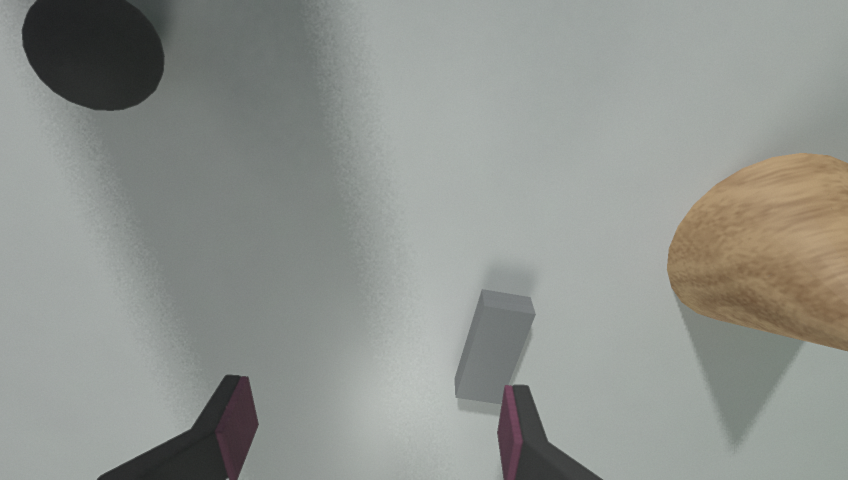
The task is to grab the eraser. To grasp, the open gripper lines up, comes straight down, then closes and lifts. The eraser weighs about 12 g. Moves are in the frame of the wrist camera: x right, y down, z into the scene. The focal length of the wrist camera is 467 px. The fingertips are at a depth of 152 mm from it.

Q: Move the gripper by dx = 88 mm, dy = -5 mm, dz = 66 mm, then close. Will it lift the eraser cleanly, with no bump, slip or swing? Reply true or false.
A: false

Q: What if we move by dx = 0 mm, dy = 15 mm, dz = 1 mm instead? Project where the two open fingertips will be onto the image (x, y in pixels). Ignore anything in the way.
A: (254, 446) and (499, 454)

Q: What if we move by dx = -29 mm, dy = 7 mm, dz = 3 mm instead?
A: (171, 418) and (412, 426)

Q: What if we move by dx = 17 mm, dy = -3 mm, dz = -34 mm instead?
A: (271, 435) and (588, 446)

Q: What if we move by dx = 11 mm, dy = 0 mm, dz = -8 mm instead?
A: (280, 410) and (540, 418)

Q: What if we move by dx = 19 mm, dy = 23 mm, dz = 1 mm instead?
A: (312, 468) and (556, 477)
